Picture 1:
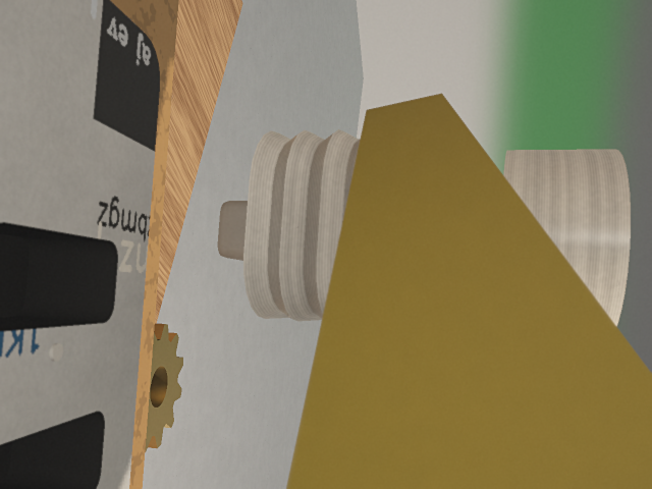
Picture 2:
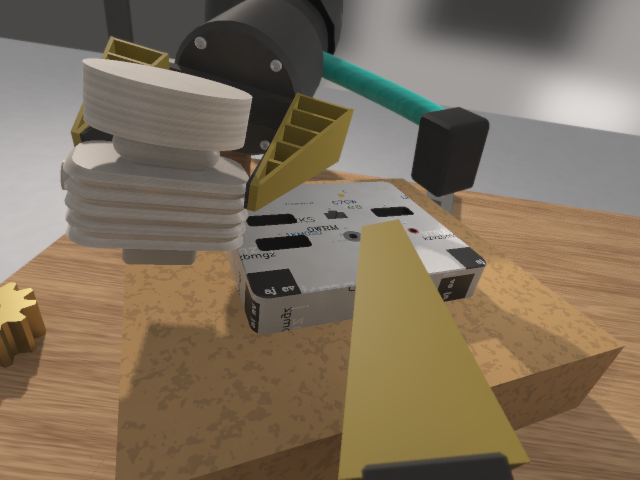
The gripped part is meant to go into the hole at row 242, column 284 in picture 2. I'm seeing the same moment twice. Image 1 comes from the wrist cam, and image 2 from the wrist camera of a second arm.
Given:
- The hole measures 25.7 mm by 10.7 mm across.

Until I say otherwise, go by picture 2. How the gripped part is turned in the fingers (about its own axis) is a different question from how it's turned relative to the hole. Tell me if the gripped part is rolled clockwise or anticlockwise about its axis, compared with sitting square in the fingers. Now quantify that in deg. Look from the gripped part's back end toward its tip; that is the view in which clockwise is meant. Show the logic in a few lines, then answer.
Across its tip, its midline runs from (124, 256) to (192, 258)
Square in the fingers, that would run from (129, 248) to (190, 266)
So it's rolled about 29° anticlockwise
=> 29° anticlockwise
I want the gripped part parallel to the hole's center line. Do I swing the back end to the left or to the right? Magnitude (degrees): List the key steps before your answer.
Tip at (159, 257)
50 mm back along its center line: (170, 128)
If it were straight, that would be at (146, 127)
The difference has a component of 23.2 px to the right
At about 3.35 px/mm, that's 23.2 / 3.35 = 6.9 mm
Its back end leans asin(6.9 / 50) = 8° that way, so its tip points to the left
=> 8° left
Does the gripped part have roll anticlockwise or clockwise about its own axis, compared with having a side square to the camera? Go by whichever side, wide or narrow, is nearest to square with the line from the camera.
Anticlockwise
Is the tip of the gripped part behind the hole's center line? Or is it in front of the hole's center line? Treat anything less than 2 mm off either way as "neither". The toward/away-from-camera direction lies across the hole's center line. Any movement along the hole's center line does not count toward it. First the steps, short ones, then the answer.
Picture 2: tip at (159, 257), hole at (284, 242)
Picture 1: tip at (246, 235), hole at (61, 279)
Let g be the gap along the axis, d the offset away from picture 2's camera, and s the offset to the right in picture 2
s ≈ -50.7 mm
In picture 2 it looks -10.2 mm out along the axis: 0.85 g + 0.52 d + 0.09 s = -10.2
In picture 1 it looks -10.8 mm across the axis (down is positive): 0.99 d - 0.17 s = -10.8
Solving: g = 5.4 mm, d = -19.6 mm
=> In front
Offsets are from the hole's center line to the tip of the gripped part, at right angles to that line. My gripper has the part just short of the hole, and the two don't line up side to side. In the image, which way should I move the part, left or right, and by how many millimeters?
Right, 50.7 mm
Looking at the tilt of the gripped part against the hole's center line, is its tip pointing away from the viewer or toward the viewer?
Toward
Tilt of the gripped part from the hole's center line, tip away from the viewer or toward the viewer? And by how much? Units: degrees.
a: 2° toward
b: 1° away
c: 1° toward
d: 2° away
a
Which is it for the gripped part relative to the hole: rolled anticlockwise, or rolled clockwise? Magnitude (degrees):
1° clockwise
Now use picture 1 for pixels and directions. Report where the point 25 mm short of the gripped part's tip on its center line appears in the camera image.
(370, 239)
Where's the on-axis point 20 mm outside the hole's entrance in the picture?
(230, 289)
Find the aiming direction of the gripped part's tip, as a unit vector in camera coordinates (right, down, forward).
[-0.95, -0.04, 0.30]
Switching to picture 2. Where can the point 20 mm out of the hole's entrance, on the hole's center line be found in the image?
(287, 204)
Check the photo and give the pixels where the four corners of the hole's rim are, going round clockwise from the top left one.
(254, 239), (306, 234), (313, 246), (259, 251)
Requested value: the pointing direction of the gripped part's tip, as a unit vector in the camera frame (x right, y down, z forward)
[-0.26, 0.85, 0.45]
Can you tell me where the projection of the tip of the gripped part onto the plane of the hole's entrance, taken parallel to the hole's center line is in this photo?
(160, 269)
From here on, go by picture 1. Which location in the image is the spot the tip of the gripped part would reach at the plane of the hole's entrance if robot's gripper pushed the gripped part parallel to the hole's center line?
(220, 234)
